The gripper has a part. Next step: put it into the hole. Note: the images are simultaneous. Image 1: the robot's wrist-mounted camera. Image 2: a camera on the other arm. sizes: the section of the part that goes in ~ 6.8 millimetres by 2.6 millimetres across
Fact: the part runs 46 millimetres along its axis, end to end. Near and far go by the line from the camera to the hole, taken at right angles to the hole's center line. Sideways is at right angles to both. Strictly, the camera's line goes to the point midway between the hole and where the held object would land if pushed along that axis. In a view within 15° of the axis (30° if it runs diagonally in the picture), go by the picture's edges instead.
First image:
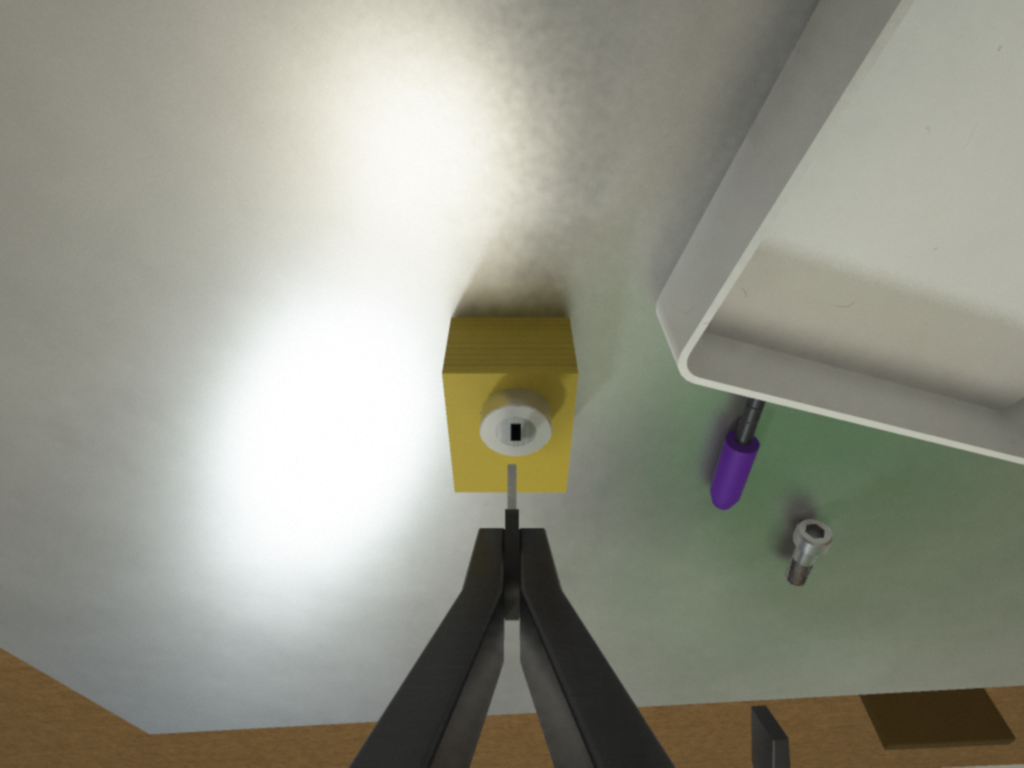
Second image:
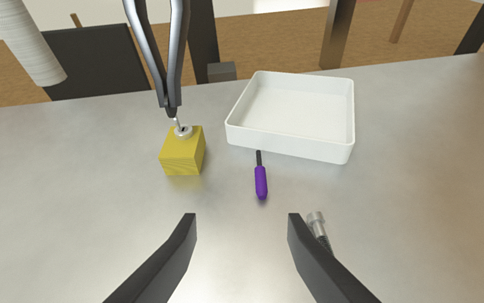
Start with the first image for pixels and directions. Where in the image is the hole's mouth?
(515, 432)
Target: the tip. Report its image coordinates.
(511, 465)
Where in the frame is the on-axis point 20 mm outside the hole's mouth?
(516, 483)
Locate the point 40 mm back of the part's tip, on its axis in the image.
(511, 586)
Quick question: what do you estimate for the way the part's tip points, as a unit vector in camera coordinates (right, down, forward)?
[0.00, -0.64, 0.77]
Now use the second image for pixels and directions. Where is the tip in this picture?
(179, 129)
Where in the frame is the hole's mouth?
(183, 129)
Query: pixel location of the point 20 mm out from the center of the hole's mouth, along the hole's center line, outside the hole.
(178, 115)
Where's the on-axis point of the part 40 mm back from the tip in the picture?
(169, 99)
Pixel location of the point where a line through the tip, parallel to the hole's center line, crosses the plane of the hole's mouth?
(180, 133)
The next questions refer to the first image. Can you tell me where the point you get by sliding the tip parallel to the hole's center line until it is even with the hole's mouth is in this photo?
(511, 450)
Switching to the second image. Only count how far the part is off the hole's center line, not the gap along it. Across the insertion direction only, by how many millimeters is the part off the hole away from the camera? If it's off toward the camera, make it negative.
-7 mm
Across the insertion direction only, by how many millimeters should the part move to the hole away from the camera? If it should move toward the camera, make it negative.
+7 mm
